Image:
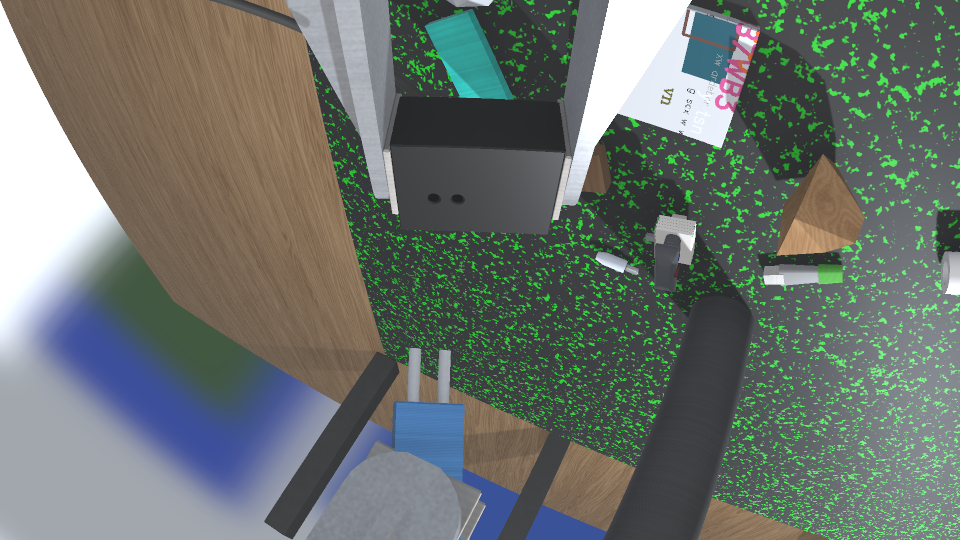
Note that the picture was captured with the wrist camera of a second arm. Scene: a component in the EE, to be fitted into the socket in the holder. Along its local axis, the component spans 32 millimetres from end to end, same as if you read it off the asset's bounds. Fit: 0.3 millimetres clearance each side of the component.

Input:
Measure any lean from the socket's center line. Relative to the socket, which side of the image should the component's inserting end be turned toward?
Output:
Right

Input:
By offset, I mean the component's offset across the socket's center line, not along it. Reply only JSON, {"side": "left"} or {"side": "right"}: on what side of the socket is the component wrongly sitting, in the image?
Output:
{"side": "left"}

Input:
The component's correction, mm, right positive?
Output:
1 mm

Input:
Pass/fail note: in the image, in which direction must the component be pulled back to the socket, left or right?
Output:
Right

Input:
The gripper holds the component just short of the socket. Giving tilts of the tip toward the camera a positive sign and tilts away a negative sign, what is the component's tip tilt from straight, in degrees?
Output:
+19.4°

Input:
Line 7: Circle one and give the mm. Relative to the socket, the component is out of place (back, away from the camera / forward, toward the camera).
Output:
Forward, toward the camera, 3 mm
